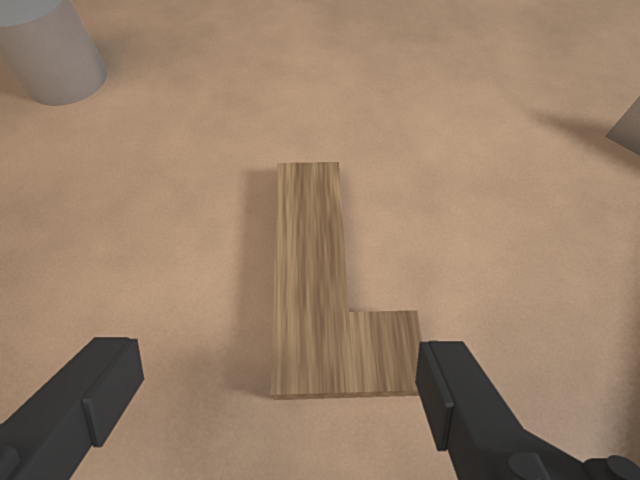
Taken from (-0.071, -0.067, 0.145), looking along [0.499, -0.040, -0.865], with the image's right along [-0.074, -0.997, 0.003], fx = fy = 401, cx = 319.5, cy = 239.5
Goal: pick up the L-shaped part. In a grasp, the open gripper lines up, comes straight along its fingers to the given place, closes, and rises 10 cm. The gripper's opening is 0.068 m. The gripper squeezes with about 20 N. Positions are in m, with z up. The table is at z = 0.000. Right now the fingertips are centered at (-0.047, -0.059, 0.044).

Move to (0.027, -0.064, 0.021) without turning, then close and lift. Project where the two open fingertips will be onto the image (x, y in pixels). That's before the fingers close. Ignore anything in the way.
(204, 182) and (378, 184)

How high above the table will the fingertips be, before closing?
0.021 m

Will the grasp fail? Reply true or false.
true

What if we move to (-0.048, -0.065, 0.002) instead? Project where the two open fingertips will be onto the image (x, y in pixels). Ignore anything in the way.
(206, 391) and (407, 393)
